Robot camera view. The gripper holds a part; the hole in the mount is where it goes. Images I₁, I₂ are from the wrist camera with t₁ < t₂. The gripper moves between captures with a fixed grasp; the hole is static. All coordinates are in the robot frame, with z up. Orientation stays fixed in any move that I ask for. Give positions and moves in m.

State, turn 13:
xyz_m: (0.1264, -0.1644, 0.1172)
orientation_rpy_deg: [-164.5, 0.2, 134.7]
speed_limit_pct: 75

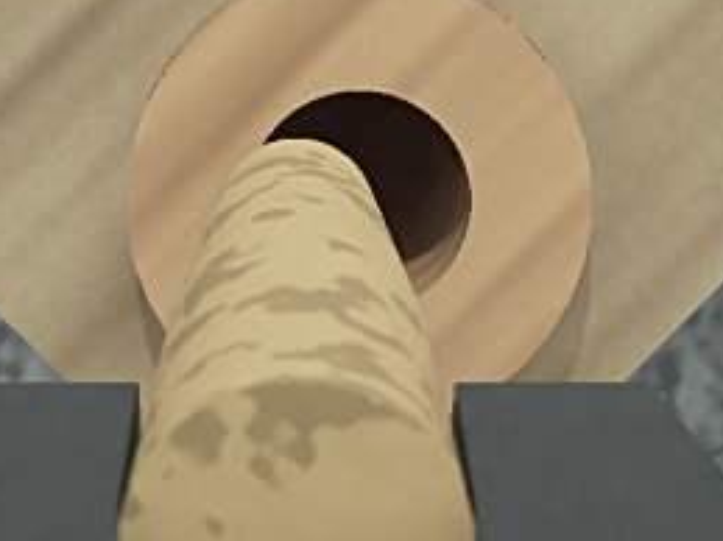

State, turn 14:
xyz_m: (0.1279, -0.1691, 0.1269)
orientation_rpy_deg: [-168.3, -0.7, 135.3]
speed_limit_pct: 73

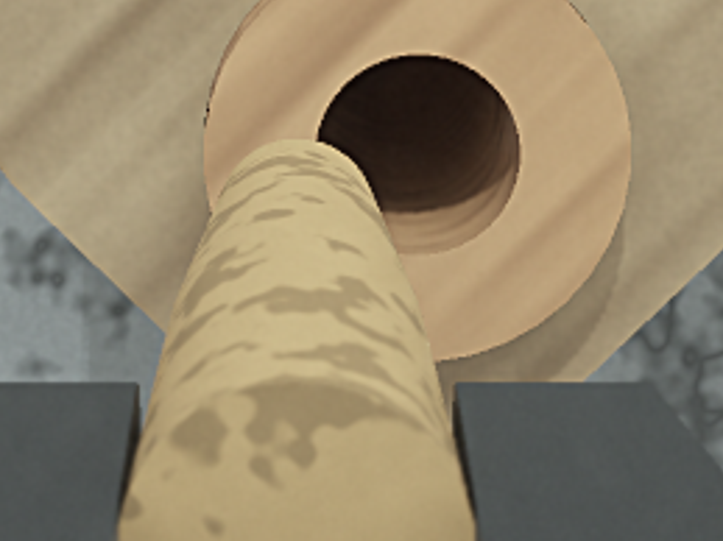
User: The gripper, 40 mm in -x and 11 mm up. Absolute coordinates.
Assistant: (0.0879, -0.1691, 0.1379)

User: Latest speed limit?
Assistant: 73%

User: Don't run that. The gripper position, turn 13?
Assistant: (0.1264, -0.1644, 0.1172)
